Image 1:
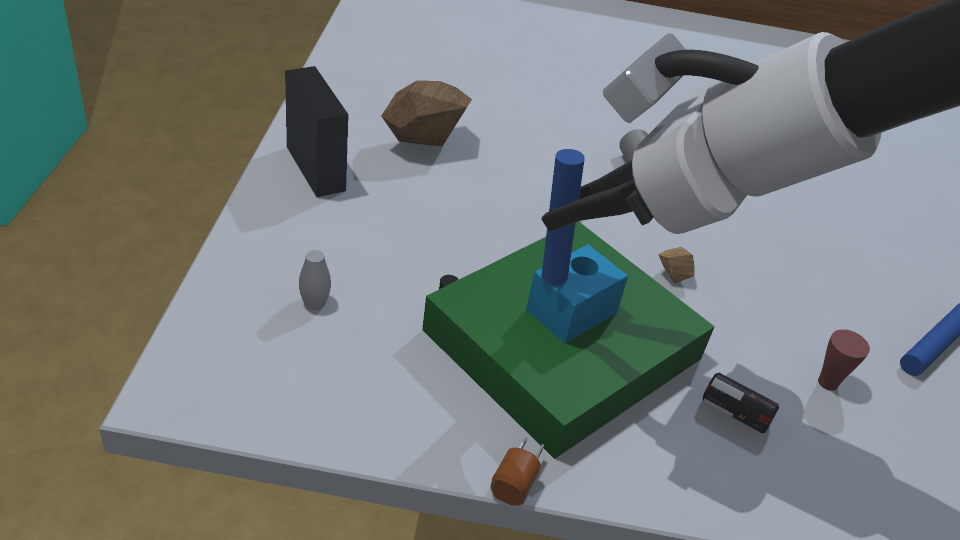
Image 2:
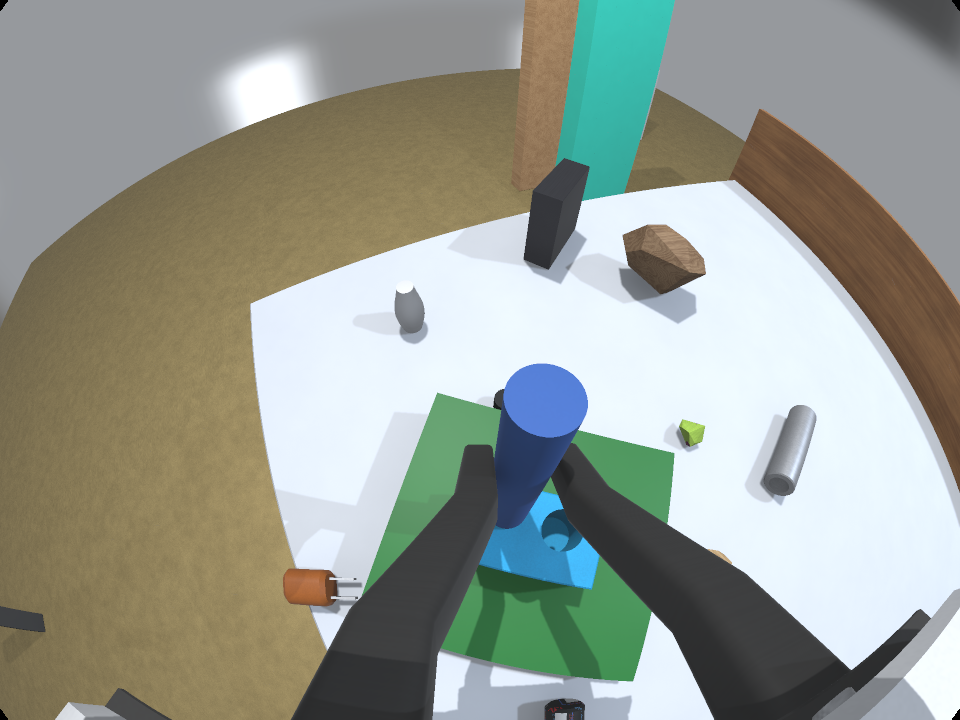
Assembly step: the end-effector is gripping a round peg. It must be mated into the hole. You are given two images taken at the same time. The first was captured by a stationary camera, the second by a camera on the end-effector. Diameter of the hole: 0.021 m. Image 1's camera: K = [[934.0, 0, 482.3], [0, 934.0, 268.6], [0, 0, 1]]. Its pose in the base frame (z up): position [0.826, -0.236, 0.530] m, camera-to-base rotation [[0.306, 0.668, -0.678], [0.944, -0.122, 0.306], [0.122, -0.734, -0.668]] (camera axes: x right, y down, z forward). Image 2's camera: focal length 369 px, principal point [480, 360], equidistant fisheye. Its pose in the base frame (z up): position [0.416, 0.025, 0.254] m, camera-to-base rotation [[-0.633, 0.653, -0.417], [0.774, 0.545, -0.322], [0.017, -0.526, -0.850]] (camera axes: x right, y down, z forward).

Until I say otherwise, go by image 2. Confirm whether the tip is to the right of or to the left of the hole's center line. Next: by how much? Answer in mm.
left, 27 mm
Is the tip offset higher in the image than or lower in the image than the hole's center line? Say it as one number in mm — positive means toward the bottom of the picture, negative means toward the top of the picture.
-11
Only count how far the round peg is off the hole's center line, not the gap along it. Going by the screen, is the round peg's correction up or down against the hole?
The correction is down on the screen.
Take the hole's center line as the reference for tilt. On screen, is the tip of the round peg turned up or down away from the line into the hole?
down
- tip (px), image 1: [554, 276]
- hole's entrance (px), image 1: [584, 266]
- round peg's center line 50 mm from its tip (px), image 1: [561, 220]
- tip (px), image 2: [506, 509]
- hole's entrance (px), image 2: [562, 530]
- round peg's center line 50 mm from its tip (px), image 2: [519, 475]
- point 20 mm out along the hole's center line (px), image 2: [573, 525]
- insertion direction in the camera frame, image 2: [-0.02, 0.53, 0.85]
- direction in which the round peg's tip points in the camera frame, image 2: [-0.02, 0.60, 0.80]
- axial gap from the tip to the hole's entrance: 2 mm
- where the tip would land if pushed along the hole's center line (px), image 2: [506, 509]
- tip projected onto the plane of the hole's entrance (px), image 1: [554, 278]
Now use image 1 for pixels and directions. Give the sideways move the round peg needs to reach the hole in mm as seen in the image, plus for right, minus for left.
+19 mm
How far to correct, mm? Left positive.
-19 mm
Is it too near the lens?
Yes
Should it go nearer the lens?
No
